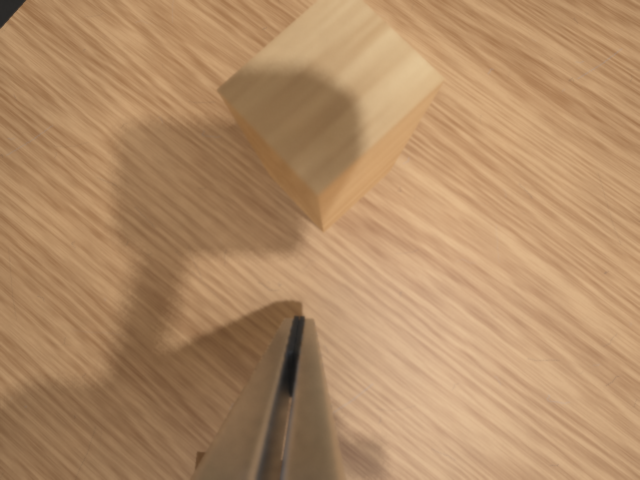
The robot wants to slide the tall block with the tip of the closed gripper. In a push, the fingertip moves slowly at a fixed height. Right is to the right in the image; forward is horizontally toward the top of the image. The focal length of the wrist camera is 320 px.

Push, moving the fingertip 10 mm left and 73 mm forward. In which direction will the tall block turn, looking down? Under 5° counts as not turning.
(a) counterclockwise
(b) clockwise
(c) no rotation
b
